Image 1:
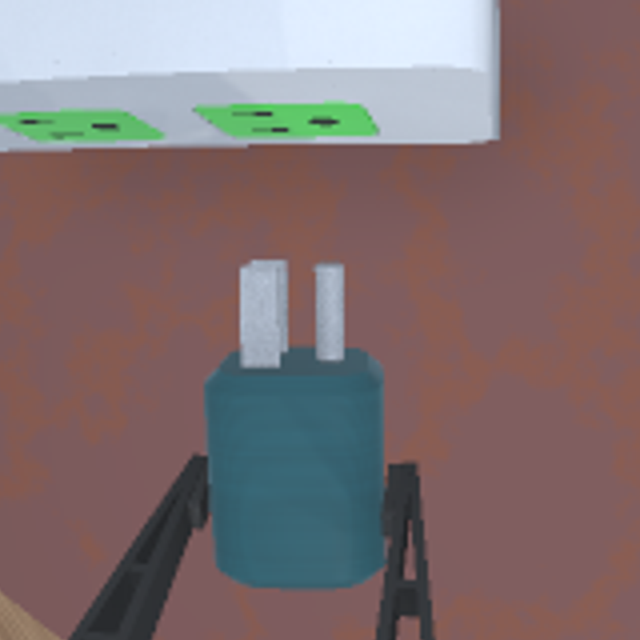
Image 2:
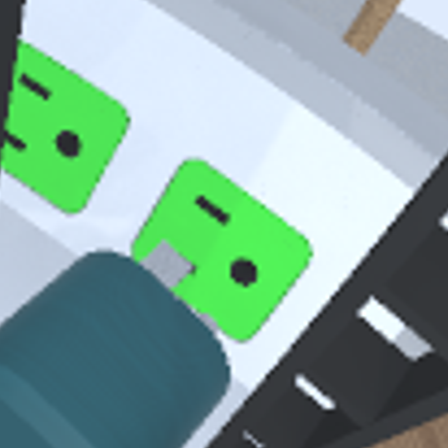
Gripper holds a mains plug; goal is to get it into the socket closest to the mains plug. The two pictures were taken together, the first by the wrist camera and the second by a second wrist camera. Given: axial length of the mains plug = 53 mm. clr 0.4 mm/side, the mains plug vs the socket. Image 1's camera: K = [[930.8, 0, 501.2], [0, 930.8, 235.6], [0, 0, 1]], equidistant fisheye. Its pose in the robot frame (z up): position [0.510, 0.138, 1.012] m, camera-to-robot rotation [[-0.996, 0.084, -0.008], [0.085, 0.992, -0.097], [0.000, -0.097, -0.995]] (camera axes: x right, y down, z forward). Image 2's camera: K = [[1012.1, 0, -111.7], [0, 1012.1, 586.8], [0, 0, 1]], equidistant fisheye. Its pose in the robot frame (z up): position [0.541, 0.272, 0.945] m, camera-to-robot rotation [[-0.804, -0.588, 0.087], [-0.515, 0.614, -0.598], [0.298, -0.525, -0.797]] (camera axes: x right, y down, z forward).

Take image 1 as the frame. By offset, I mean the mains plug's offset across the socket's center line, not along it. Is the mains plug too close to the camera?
Yes.
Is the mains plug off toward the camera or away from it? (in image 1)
toward
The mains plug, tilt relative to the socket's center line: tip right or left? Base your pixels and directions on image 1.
Left
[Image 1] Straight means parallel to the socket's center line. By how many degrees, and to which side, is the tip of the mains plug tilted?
2° to the left
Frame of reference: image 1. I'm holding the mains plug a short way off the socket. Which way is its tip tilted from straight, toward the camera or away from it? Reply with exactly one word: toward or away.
toward
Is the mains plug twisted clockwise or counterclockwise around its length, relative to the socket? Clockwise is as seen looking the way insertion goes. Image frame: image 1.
Clockwise
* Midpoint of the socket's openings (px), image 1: x=290, y=122
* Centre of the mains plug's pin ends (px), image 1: x=294, y=263
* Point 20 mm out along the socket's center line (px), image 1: x=286, y=238
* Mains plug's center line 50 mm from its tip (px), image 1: x=303, y=544
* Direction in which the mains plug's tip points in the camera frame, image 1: [0.01, -1.00, -0.06]
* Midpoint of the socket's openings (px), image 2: x=218, y=252
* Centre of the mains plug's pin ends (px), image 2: x=180, y=299
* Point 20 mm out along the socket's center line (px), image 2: x=178, y=288
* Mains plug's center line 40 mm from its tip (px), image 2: x=51, y=430
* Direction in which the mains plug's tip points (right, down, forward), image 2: [0.63, -0.63, 0.46]
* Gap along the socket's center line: 24 mm
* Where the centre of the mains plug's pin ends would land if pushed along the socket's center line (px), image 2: x=228, y=253
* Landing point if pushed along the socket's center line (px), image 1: x=298, y=120
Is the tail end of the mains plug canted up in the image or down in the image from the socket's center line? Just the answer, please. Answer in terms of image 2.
Down
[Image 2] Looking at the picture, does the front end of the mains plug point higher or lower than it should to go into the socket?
higher
